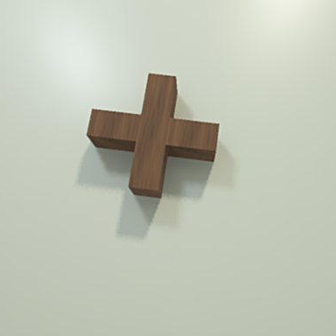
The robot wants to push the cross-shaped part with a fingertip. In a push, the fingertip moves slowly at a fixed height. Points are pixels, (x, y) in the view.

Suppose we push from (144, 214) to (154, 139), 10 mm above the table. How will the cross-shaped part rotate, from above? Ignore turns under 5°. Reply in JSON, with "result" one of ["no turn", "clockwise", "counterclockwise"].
{"result": "no turn"}
